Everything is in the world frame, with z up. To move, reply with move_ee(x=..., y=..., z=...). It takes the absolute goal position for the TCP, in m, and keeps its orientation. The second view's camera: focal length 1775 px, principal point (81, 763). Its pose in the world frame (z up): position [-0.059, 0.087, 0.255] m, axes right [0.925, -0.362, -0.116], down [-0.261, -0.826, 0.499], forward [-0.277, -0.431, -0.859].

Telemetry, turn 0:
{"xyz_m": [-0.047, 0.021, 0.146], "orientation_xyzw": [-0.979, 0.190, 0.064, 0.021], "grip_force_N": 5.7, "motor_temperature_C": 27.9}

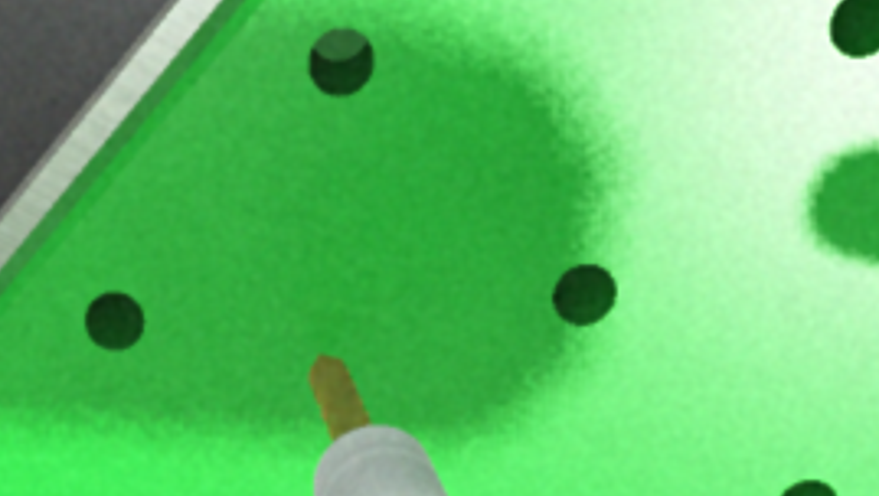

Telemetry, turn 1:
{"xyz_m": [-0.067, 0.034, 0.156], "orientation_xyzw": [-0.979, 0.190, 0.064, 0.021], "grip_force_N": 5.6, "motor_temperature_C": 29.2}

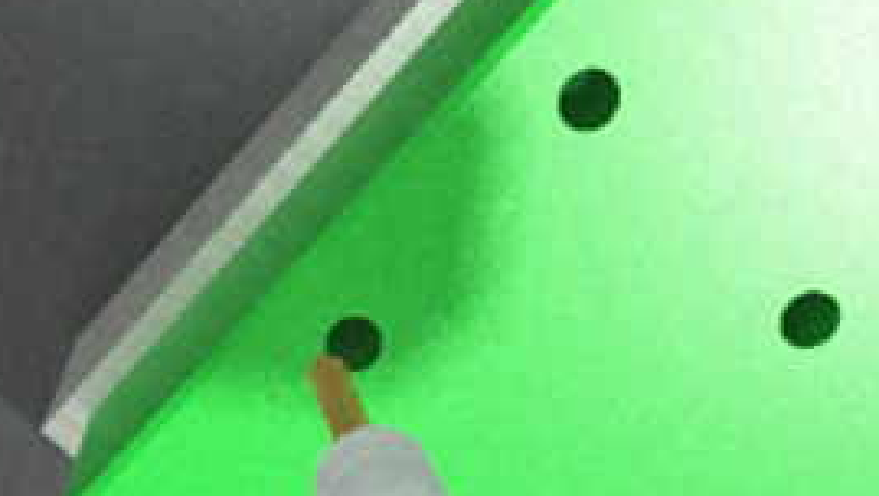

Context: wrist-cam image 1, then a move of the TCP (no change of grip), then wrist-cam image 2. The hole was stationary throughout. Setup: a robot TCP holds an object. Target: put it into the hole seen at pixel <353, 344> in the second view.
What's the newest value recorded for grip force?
5.6 N
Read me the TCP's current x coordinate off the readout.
-0.067
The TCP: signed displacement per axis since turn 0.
[-0.020, 0.013, 0.010]
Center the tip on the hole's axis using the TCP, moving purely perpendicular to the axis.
move_ee(x=-0.065, y=0.031, z=0.156)
